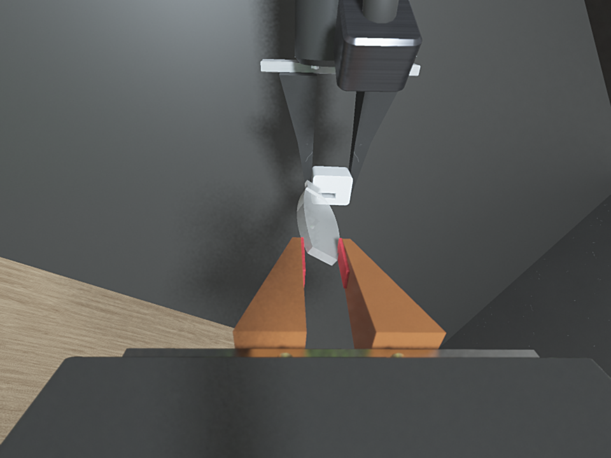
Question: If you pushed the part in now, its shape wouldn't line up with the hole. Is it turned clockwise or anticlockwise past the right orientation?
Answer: It's turned clockwise past it.
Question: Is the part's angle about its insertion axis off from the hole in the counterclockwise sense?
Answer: No.
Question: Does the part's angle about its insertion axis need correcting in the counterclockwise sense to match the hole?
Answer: Yes.
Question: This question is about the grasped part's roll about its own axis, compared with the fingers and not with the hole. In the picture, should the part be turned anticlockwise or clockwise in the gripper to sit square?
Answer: anticlockwise
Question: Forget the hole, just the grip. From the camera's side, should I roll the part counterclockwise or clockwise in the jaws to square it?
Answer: counterclockwise
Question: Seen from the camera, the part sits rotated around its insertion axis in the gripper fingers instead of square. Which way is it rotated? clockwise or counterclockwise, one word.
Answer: clockwise
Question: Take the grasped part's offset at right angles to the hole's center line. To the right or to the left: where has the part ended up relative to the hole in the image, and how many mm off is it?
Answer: To the left, 9.1 mm
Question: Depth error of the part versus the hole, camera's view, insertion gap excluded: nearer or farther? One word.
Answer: nearer
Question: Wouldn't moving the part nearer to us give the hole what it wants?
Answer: No
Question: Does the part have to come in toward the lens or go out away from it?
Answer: out
